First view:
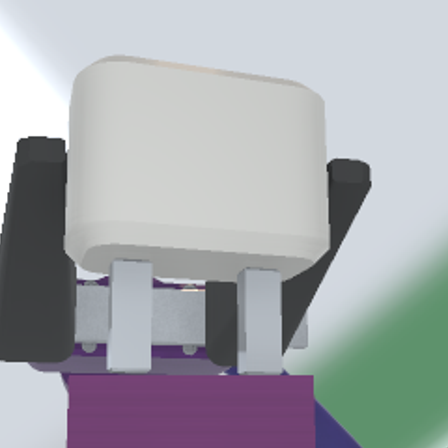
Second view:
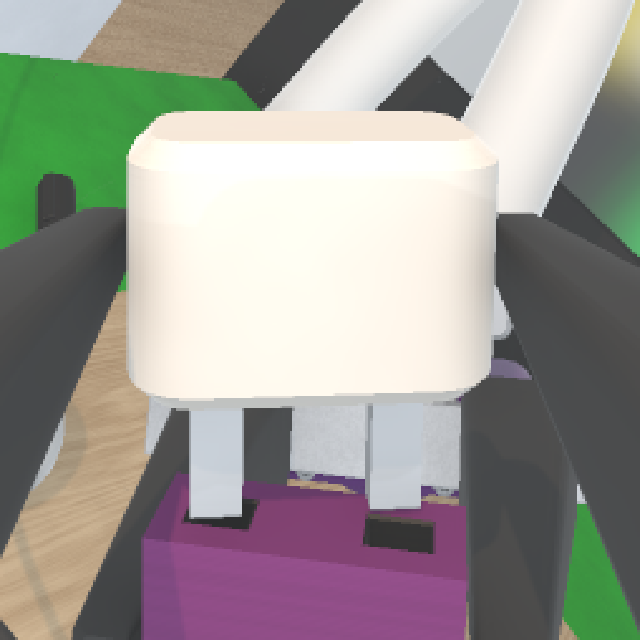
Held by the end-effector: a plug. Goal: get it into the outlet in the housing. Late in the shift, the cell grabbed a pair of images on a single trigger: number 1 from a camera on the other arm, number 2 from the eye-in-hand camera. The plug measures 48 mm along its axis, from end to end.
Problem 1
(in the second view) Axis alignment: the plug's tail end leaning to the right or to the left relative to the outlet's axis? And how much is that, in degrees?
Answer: 0°
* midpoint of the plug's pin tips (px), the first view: (196, 374)
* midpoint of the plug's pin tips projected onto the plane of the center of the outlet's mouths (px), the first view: (196, 378)
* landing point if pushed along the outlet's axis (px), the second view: (304, 510)
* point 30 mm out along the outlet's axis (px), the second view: (313, 283)
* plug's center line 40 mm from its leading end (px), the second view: (310, 190)
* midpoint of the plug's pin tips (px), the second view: (304, 505)
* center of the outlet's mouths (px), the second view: (308, 521)
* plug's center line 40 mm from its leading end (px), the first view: (196, 141)
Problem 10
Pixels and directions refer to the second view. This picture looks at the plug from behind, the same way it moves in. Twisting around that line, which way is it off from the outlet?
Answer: Counterclockwise.
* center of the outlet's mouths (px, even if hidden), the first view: (191, 379)
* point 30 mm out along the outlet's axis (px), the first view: (191, 204)
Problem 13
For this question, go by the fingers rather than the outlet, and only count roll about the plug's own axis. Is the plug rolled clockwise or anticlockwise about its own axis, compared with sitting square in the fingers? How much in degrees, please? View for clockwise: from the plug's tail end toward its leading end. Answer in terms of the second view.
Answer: anticlockwise, 6°
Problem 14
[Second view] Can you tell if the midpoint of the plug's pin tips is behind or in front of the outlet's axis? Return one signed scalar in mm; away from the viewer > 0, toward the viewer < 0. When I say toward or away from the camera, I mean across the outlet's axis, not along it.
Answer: 2.2
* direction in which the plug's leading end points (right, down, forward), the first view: [0.00, 0.99, -0.16]
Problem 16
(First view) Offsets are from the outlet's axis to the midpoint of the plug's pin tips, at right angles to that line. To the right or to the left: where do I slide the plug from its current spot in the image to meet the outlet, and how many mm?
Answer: To the left, 0.9 mm
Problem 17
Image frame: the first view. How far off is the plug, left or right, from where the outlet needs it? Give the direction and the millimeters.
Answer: 0.9 mm right
